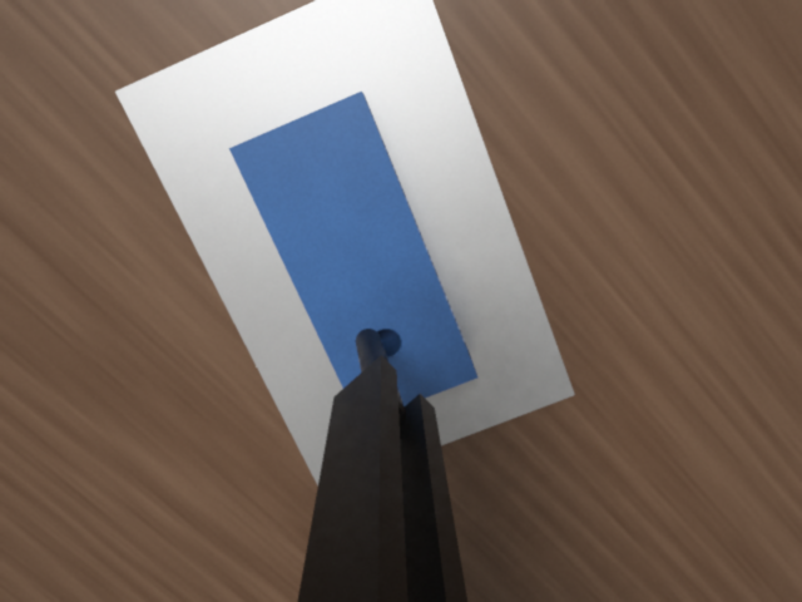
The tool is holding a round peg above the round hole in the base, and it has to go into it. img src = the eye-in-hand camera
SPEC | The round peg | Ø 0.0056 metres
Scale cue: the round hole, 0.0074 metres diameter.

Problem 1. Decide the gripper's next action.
Swing the round peg's back end 5° to the left and 4° away from the viewer, pivoting on its leading end. Move the round peg 4 mm to the right and 7 mm away from the viewer. Then slide it straight in.
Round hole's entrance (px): [386, 343]
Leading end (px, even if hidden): [368, 340]
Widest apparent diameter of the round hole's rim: 30 px
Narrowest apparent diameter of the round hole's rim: 28 px
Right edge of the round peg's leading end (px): [378, 340]
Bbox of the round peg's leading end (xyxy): [357, 330, 378, 350]
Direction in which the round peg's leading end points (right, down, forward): [-0.12, -0.21, 0.97]
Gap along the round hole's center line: 16 mm
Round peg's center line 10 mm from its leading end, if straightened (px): [366, 356]
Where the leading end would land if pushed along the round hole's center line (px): [369, 317]
